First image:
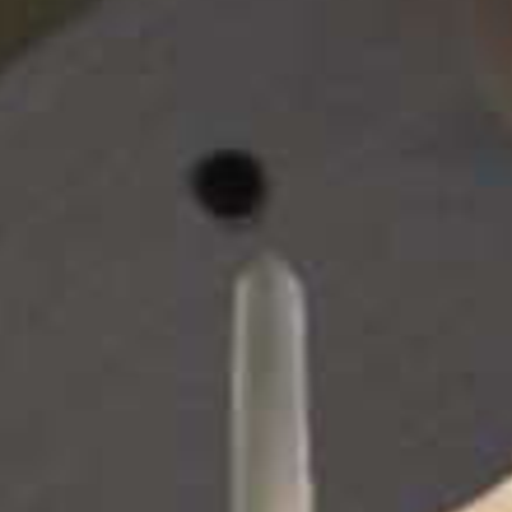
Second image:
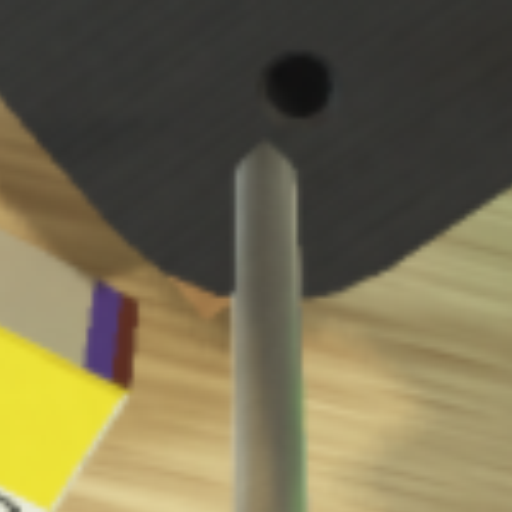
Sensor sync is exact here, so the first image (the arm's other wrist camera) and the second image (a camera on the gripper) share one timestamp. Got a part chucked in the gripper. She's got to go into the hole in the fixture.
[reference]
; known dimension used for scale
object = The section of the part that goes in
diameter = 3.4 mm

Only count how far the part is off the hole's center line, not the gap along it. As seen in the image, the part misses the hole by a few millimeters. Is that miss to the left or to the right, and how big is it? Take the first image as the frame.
To the right, 2.1 mm
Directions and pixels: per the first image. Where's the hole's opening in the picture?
(229, 191)
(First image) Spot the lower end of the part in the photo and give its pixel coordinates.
(268, 254)
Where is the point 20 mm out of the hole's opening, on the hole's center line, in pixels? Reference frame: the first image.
(227, 349)
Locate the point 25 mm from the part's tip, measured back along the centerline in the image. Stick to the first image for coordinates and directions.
(271, 480)
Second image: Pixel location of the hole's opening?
(299, 90)
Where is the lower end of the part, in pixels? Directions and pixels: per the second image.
(264, 143)
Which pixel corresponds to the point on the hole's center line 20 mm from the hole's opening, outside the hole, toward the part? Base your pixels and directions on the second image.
(304, 228)
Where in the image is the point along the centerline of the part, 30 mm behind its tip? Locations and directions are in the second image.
(268, 394)
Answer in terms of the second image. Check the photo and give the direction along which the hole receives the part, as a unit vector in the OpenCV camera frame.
[-0.02, -0.47, 0.89]
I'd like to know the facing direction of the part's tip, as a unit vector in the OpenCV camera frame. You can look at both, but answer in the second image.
[-0.02, -0.47, 0.88]
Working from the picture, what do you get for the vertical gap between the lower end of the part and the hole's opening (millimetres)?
8.4 mm
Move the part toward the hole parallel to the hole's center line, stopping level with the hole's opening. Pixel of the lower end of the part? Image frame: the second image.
(264, 89)
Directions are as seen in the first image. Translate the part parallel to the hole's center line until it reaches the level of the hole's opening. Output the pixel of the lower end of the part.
(266, 192)
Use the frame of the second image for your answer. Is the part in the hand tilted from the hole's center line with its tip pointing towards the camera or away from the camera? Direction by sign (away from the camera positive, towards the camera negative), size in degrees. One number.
0
